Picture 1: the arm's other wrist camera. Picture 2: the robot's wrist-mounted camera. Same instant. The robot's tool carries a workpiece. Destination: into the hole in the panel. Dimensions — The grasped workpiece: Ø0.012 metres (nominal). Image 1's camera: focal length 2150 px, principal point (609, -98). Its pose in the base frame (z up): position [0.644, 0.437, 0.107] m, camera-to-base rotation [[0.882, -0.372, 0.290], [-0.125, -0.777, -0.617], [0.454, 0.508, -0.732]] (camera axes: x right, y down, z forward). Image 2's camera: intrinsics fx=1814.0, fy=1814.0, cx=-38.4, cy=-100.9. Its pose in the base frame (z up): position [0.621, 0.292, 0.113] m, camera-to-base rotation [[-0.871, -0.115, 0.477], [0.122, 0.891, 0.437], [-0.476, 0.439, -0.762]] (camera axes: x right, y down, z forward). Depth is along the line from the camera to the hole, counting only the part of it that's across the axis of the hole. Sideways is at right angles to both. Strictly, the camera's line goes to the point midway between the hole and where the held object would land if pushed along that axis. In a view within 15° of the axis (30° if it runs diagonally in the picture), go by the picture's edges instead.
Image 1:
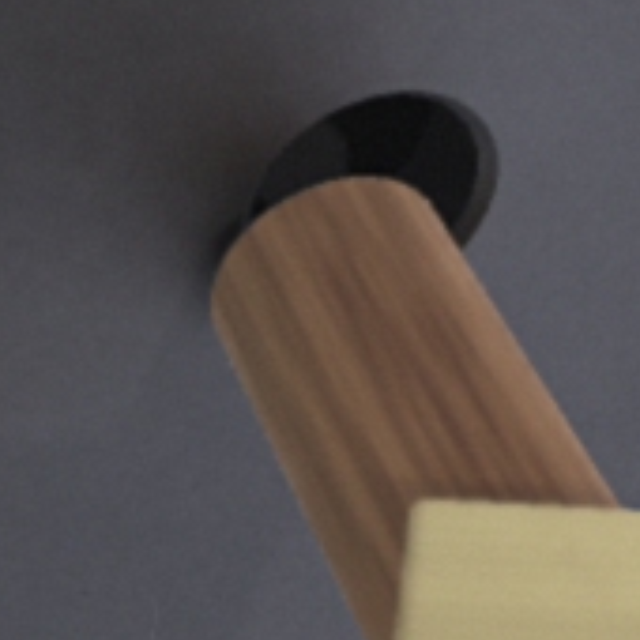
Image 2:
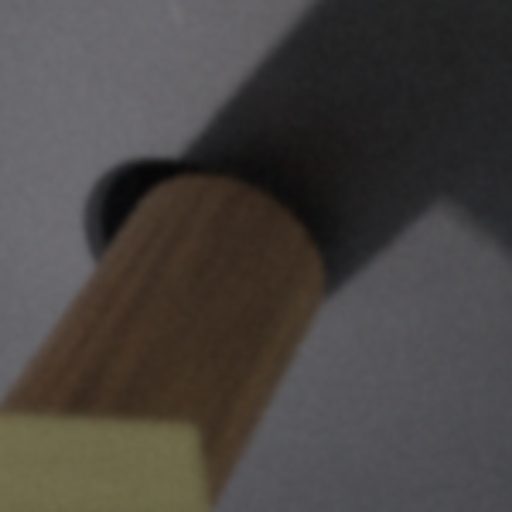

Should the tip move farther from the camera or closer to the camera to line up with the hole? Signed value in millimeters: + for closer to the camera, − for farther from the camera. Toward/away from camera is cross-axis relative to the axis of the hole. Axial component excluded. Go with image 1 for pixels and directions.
0.8
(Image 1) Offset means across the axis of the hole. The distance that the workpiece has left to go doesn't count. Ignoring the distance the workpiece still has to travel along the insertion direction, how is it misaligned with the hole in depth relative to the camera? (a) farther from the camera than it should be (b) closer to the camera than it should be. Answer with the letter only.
a
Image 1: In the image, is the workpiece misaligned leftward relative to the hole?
Yes
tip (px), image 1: (328, 275)
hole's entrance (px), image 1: (372, 204)
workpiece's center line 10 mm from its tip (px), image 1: (406, 416)
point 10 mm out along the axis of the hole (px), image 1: (453, 337)
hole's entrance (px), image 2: (186, 251)
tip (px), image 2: (226, 261)
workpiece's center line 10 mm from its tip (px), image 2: (160, 368)
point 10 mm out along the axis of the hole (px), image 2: (118, 355)
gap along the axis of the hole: 1.7 mm
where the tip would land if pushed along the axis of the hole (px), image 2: (237, 244)
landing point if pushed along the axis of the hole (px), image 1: (315, 252)
